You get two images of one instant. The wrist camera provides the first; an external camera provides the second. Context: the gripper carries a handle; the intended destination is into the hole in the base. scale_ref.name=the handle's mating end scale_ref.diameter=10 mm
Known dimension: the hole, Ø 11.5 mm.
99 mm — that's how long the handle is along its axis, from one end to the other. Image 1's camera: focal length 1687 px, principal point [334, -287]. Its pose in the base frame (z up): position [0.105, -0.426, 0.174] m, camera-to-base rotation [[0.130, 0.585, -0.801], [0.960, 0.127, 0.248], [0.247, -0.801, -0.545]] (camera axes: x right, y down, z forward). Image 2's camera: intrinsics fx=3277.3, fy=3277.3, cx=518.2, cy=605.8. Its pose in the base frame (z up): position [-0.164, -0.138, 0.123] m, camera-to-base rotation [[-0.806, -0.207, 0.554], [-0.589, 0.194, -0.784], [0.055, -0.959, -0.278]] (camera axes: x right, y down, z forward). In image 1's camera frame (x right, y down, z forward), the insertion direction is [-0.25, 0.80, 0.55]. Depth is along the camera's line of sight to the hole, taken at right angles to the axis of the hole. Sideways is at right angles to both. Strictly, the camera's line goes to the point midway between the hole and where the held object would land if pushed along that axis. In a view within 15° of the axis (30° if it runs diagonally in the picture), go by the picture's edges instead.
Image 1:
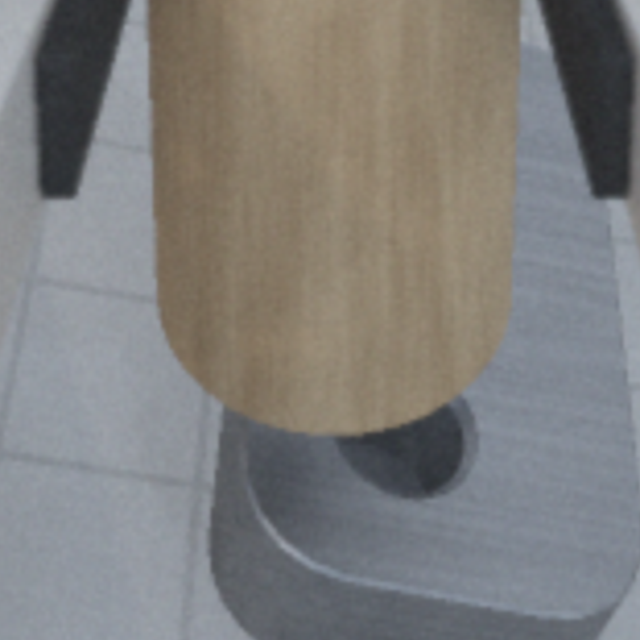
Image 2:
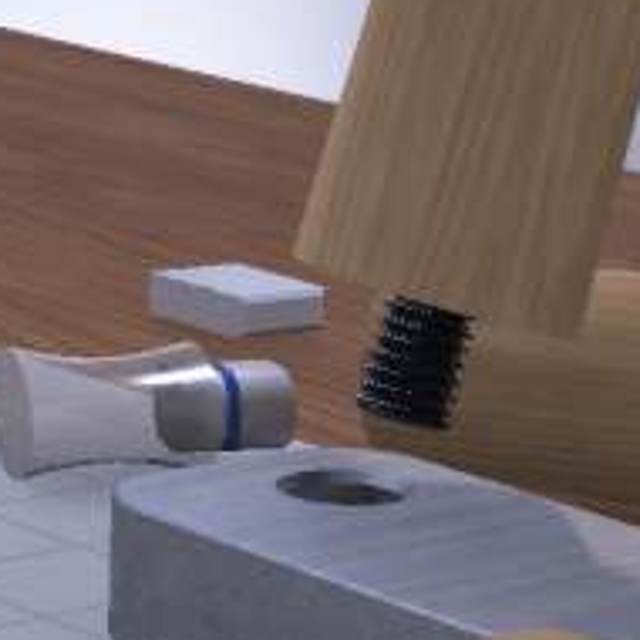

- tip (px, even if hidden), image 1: [334, 382]
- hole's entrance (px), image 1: [404, 425]
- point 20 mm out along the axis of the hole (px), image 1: [471, 282]
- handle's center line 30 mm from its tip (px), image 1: [334, 114]
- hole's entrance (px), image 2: [345, 487]
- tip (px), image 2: [401, 417]
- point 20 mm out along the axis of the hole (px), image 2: [354, 279]
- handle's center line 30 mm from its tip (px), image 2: [486, 115]
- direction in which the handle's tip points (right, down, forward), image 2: [-0.28, 0.95, 0.15]
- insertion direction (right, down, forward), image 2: [-0.06, 0.96, 0.28]
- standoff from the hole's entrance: 5.6 mm
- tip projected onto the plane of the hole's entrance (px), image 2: [398, 474]
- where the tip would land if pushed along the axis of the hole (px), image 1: [318, 421]
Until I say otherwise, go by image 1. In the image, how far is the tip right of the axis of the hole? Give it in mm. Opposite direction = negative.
-6.9
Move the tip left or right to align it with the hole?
right
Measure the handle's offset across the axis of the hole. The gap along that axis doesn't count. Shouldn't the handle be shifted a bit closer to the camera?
No
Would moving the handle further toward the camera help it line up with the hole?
No
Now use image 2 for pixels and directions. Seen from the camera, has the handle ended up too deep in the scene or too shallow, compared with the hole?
Too deep
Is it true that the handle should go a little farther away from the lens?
No
